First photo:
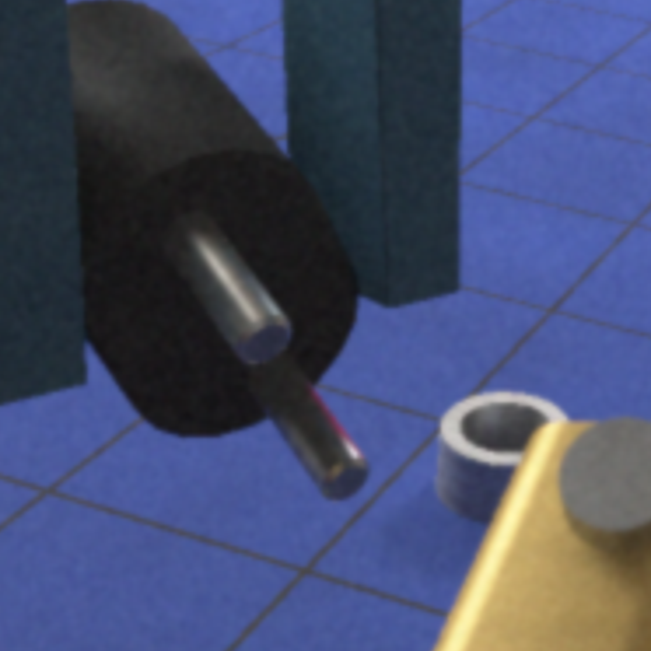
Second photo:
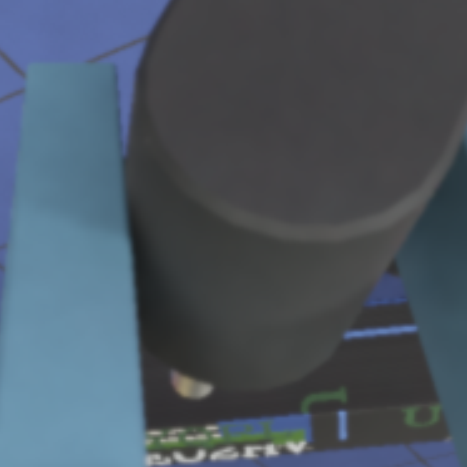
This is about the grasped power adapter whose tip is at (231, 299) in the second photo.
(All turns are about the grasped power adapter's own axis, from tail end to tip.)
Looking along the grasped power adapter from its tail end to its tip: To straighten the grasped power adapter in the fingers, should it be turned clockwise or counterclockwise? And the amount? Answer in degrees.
counterclockwise, 28°

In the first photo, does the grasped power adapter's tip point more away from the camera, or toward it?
toward

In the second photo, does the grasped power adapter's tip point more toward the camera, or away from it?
away
